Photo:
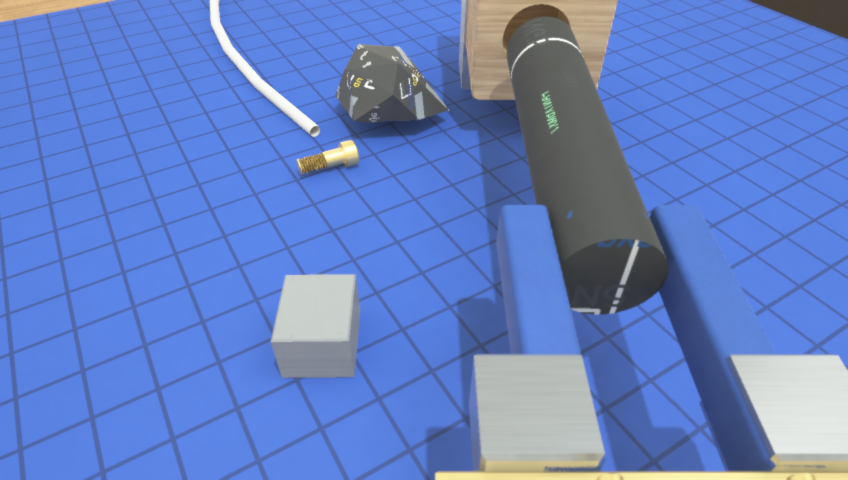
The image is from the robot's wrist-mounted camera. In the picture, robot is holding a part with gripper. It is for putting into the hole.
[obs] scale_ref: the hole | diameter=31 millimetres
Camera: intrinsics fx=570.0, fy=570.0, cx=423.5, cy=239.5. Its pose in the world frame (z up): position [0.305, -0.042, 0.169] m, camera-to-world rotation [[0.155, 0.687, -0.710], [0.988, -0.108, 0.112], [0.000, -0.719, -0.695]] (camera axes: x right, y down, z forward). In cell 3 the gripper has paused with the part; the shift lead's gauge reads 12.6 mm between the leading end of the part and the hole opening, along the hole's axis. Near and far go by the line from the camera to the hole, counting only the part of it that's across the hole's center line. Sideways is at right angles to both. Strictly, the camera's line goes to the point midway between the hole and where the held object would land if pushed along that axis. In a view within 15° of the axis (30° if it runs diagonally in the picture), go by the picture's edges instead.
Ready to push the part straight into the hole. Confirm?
Yes. It's lined up and straight, so push it straight in.
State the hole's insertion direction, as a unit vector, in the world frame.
[-0.99, 0.16, 0.00]
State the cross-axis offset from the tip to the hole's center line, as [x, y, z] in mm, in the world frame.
[0.0, 0.0, -0.2]
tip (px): [540, 50]
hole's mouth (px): [536, 38]
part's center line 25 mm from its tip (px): [549, 78]
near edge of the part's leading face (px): [530, 19]
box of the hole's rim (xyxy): [502, 4, 571, 69]
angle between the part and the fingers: 0.6°
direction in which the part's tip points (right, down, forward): [0.01, -0.69, 0.72]
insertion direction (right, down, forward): [0.00, -0.70, 0.72]
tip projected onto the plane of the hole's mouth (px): [536, 37]
